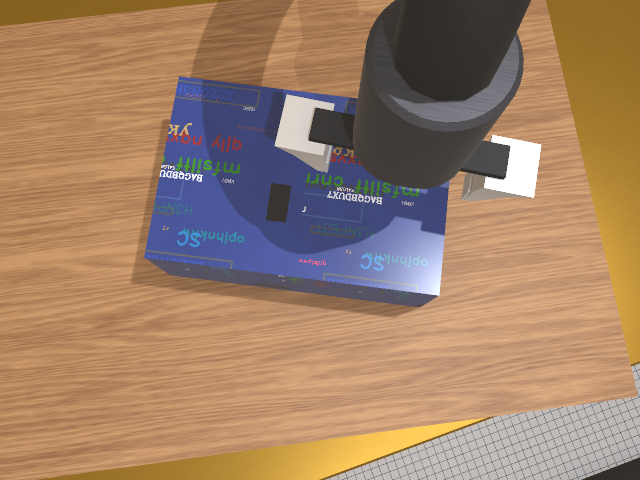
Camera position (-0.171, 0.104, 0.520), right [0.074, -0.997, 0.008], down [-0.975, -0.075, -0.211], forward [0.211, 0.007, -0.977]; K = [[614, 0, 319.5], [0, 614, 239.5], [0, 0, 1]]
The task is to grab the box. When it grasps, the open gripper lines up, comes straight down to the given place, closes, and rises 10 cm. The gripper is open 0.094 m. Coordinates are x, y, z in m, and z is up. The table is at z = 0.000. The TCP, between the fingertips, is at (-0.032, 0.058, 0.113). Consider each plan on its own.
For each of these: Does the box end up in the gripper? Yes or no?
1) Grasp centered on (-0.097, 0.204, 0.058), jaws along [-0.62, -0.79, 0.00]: No
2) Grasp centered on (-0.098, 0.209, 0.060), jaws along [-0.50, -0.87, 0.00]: No
